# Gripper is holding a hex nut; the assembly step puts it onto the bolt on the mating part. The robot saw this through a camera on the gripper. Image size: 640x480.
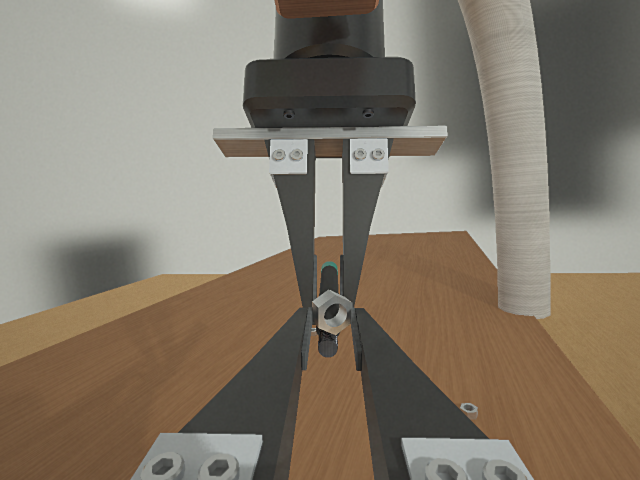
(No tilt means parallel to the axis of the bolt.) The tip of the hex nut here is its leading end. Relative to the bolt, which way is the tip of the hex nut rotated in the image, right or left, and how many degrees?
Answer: Left, 21.9 degrees
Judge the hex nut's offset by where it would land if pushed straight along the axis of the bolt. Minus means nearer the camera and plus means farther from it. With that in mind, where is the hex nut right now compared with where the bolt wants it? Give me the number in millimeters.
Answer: -18 mm
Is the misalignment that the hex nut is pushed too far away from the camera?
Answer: No
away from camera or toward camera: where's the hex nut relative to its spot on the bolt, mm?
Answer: toward camera, 18 mm
